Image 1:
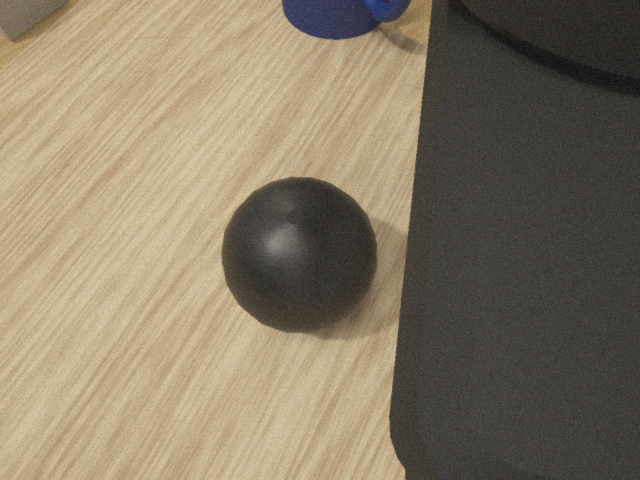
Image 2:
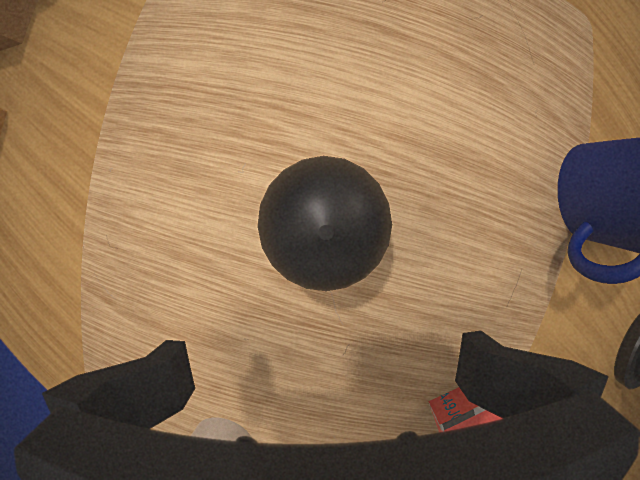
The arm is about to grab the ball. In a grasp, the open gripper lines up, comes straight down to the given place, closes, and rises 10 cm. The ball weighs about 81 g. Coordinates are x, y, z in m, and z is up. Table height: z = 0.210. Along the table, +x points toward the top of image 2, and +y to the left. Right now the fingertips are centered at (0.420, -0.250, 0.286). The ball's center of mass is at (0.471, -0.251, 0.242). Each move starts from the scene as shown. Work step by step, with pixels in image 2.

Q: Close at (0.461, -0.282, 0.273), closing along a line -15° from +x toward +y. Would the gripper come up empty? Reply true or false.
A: Open fingertips: (362, 374) and (440, 125)
Their height above the table: 0.063 m
Way in: clear.
Between the pads: nothing. They close 0.007 m short of it.
Answer: true

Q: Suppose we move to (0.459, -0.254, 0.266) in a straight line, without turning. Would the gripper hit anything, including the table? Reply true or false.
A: Path of the gripper's tip: (324, 369) to (333, 258)
Height above the table: 0.076 m to 0.056 m
Nothing is in the way.
Answer: false
